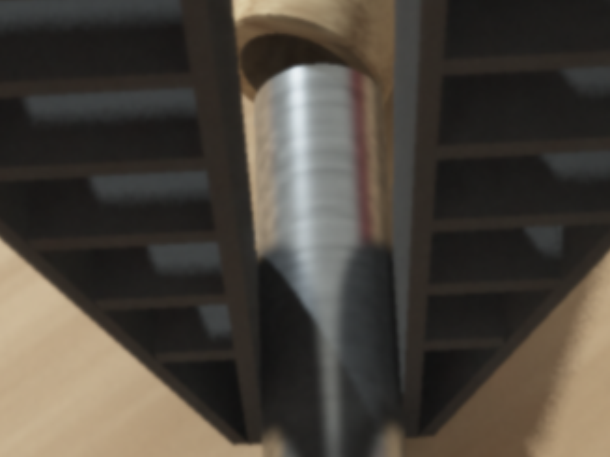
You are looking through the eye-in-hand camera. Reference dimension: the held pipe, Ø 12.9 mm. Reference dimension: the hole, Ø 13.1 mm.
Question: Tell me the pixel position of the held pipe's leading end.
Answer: (318, 106)
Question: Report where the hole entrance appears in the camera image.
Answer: (300, 78)
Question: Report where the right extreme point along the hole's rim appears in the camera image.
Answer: (359, 105)
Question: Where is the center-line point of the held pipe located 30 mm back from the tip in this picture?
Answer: (330, 370)
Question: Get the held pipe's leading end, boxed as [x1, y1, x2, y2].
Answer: [253, 64, 382, 144]
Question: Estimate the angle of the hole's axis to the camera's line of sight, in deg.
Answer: 56°
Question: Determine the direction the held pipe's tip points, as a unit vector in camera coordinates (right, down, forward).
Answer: [-0.02, -0.89, 0.45]
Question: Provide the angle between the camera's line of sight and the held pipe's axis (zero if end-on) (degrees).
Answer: 53°
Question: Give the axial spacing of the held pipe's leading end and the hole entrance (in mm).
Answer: 2.5 mm
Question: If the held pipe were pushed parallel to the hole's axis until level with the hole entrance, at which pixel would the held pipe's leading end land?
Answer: (327, 86)
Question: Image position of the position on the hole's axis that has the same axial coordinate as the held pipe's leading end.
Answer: (291, 97)
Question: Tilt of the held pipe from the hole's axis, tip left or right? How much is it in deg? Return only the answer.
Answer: left, 21°
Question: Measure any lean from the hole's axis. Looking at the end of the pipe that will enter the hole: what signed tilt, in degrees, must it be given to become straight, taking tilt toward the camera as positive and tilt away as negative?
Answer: 7°
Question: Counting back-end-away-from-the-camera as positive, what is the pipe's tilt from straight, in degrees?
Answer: -7 degrees
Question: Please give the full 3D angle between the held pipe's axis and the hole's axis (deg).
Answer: 22°
